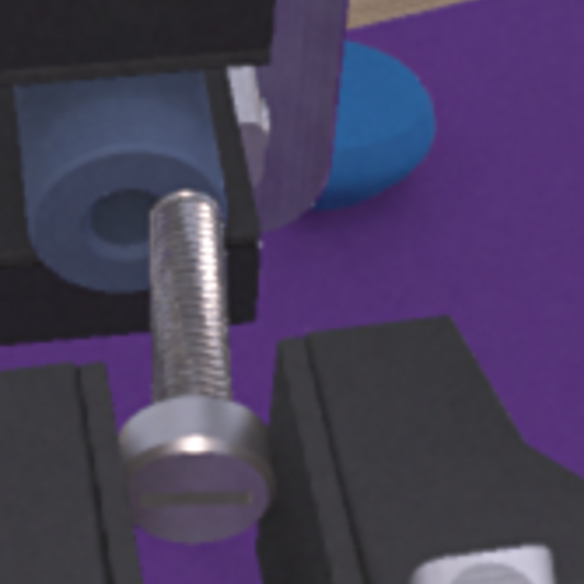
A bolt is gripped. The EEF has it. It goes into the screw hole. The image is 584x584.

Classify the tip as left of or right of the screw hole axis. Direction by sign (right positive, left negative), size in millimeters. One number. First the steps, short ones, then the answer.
Tip at [186, 219], screw hole at [128, 225]
Gap along the axis ≈ 5.1 mm
Pushed straight in, it lands at [177, 164]
Its miss has a component of 56.9 px right
Scale that way ≈ 14.29 px/mm
Offset = 56.9 / 14.29 = 4.0 mm
=> 4.0
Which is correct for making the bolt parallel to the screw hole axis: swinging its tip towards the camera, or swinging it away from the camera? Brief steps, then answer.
If it were straight, the bolt would be seen about 46° from end-on
It's seen about 41° from end-on
Its back end leans 46 - 41 = 5° towards the camera, so its tip points away from the camera
=> Towards
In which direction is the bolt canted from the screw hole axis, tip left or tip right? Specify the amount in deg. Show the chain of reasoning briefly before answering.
Tip at [186, 219]
20 mm back along its center line: [194, 447]
If it were straight, that would be at [225, 462]
The difference has a component of 29.6 px left
At about 16.58 px/mm, that's 29.6 / 16.58 = 1.8 mm
Its back end leans asin(1.8 / 20) = 5° that way, so its tip points right
=> 5° right
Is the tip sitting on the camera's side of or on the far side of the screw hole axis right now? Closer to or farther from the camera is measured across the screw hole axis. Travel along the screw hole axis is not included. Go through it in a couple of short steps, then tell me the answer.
Tip at [186, 219], screw hole at [128, 225]
Gap along the axis ≈ 5.1 mm
Pushed straight in, it lands at [177, 164]
Its miss has a component of 53.0 px towards the camera
Scale that way ≈ 10.69 px/mm
Offset = 53.0 / 10.69 = 5.0 mm
=> Camera's side
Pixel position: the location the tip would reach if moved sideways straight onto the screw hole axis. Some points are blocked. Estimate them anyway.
[136, 279]
